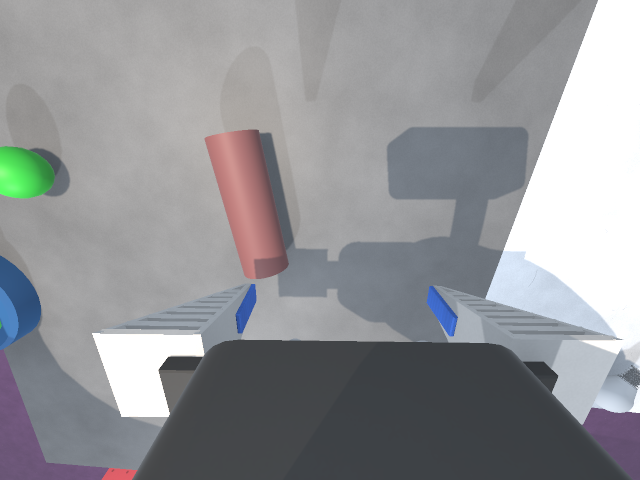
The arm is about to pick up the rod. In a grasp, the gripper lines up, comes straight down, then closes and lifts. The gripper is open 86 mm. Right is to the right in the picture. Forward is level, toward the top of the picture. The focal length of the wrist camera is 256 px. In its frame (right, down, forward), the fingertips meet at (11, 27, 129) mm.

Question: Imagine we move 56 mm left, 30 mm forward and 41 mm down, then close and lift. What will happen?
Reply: It slips out of the fingers as they lift.

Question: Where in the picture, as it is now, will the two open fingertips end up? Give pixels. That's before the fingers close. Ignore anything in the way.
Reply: (178, 214) and (317, 216)
